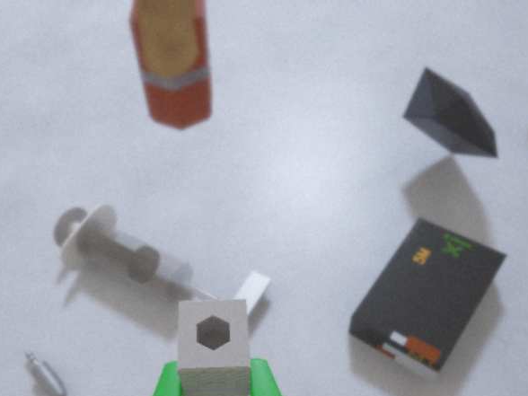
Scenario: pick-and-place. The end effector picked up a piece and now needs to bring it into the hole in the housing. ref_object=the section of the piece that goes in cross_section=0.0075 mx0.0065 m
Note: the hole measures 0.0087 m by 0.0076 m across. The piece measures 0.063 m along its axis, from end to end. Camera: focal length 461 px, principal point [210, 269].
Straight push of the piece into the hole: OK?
No. Swing the piece's rear end 3° toward the camera, pivoting on its leading end. Shift the piece 0.6 mm right and 3.6 mm away from the camera. Then push it straight in.
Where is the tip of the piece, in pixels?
[182, 111]
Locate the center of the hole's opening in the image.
[213, 332]
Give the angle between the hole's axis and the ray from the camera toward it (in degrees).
25
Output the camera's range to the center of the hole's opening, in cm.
10.6 cm
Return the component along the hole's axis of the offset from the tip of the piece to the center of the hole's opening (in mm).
64.1
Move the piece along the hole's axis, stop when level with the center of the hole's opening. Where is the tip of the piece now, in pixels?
[212, 347]
